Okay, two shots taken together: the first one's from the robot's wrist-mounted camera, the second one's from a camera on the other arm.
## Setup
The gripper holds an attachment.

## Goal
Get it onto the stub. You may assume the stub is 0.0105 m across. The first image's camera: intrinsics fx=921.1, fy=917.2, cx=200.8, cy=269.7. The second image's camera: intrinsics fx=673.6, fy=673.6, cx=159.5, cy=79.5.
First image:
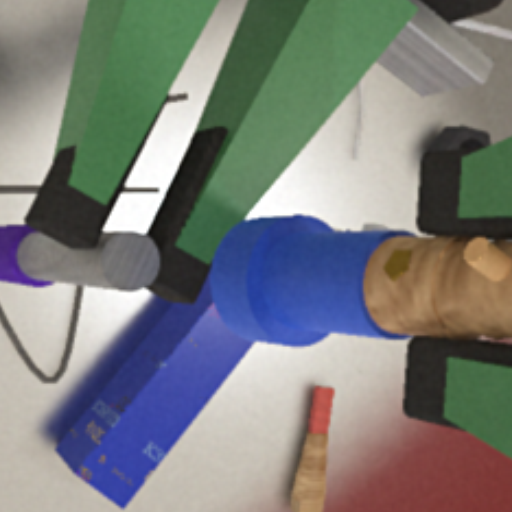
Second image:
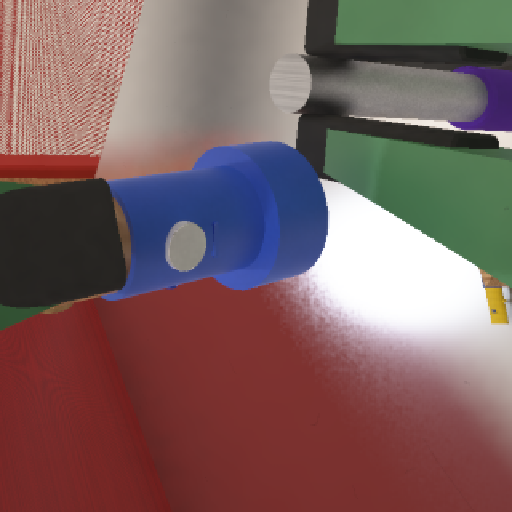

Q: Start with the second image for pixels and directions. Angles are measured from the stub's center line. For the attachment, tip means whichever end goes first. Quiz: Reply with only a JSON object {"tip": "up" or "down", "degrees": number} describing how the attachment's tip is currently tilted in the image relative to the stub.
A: {"tip": "up", "degrees": 5}

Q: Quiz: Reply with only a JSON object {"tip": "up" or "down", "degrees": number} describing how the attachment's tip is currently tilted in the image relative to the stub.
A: {"tip": "up", "degrees": 5}

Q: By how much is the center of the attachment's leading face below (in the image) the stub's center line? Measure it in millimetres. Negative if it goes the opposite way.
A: 20.8

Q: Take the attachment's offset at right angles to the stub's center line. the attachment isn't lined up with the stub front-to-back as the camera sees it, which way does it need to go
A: back, away from the camera

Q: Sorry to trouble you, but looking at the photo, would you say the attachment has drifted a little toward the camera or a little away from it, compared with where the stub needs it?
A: toward

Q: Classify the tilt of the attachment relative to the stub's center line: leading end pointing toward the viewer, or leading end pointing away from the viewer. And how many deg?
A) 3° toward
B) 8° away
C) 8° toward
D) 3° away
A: D
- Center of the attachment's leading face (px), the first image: (262, 279)
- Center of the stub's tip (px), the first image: (130, 261)
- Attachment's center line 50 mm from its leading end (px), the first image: (501, 289)
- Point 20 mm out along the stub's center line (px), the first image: (182, 264)
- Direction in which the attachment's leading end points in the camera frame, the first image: [-0.53, -0.02, 0.85]
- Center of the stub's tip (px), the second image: (289, 83)
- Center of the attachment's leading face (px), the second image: (277, 207)
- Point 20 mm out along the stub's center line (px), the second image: (196, 75)
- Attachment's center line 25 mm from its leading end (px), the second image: (149, 231)
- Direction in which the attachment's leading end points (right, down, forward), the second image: [0.81, -0.02, 0.58]
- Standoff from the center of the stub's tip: 7.1 mm
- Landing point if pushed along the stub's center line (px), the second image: (309, 206)
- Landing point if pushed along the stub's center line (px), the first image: (242, 277)
